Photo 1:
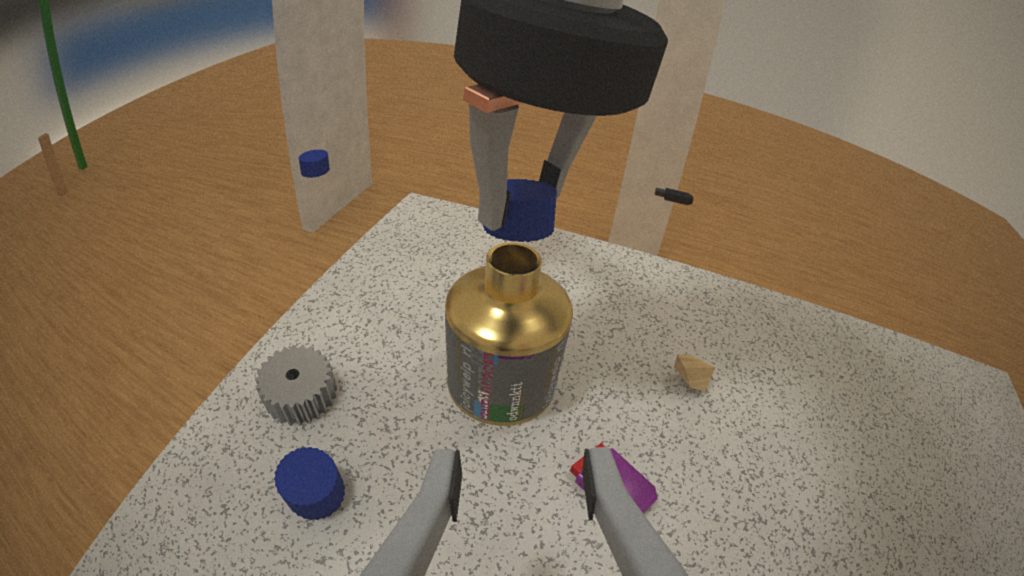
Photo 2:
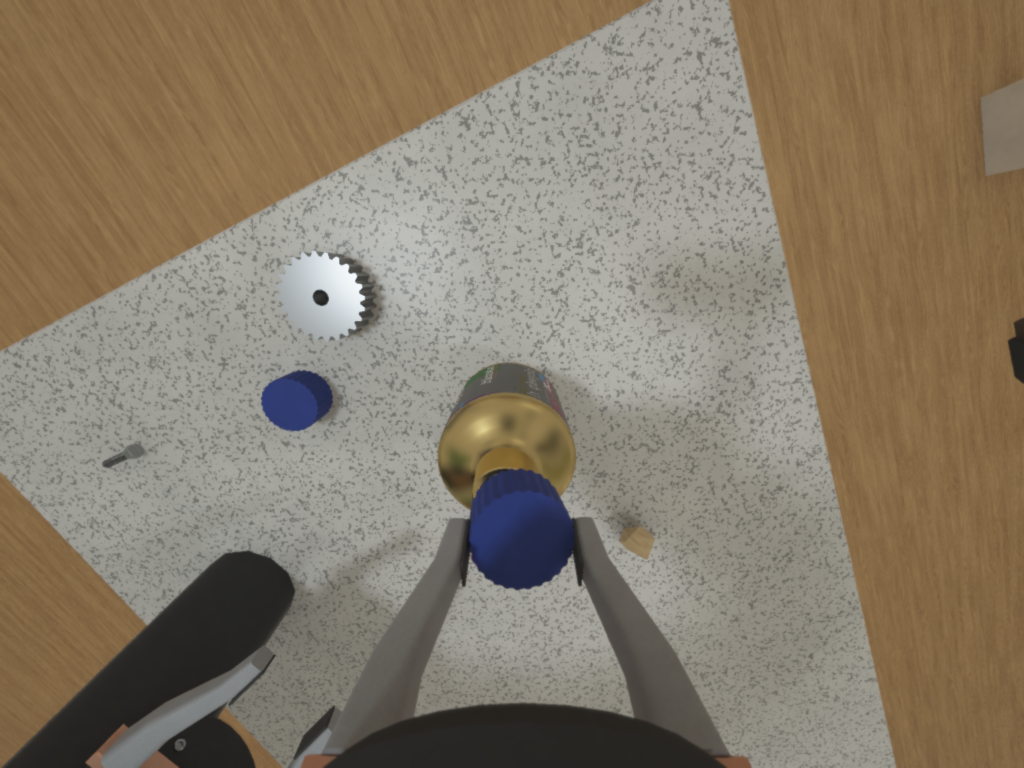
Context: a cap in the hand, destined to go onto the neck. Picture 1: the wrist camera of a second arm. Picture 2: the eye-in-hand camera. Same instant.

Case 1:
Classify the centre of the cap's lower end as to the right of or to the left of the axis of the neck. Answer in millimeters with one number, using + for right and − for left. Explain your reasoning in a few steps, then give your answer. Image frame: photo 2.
Leading end at [516, 512], neck at [505, 497]
Gap along the axis ≈ 15.0 mm
Pushed straight on, it lands at [516, 490]
Its miss has a component of 10.9 px right
Scale that way ≈ 2.31 px/mm
Offset = 10.9 / 2.31 = 4.7 mm
So: +4.7
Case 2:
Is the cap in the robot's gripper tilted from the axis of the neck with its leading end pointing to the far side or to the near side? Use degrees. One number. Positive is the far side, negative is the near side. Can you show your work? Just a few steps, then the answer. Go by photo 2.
If it were straight, the cap would be seen about 36° from end-on
It's seen about 27° from end-on
Its back end leans 36 - 27 = 9° to the near side, so its leading end points to the far side
So: +9
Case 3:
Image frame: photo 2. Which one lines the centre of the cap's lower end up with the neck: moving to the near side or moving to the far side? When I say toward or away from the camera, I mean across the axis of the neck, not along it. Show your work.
Photo 2: leading end at [516, 512], neck at [505, 497]
Photo 1: leading end at [518, 227], neck at [514, 257]
Let g be the gap along the axis, d the offset away from photo 2's camera, and s the offset to the right in photo 2
s ≈ 4.7 mm
In photo 2 it looks 5.5 mm out along the axis: 0.56 g + 0.83 d - 0.02 s = 5.5
In photo 1 it looks 15.5 mm out along the axis: 0.8 g - 0.38 d + 0.45 s = 15.5
Solving: g = 15.1 mm, d = -3.4 mm
So: far side
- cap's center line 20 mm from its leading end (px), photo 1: [520, 190]
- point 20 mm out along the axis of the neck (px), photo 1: [517, 225]
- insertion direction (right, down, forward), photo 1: [-0.08, 0.76, 0.64]
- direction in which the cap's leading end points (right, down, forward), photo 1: [-0.04, 0.87, 0.50]
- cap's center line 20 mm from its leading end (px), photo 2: [522, 540]
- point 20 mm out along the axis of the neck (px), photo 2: [503, 527]
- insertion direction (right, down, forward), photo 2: [0.00, -0.29, 0.96]
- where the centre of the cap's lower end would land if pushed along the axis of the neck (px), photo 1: [516, 251]
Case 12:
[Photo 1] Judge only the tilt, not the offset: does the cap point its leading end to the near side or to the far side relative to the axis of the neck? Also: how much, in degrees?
near side, 10°
